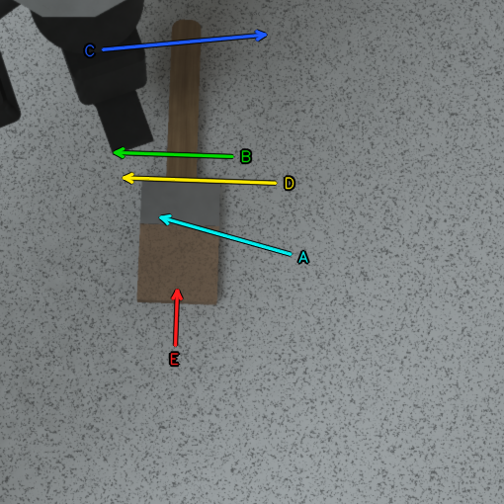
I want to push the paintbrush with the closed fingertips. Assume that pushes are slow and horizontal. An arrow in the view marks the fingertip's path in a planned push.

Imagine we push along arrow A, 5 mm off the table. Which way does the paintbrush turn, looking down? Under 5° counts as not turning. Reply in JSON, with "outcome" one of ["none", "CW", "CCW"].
{"outcome": "CW"}
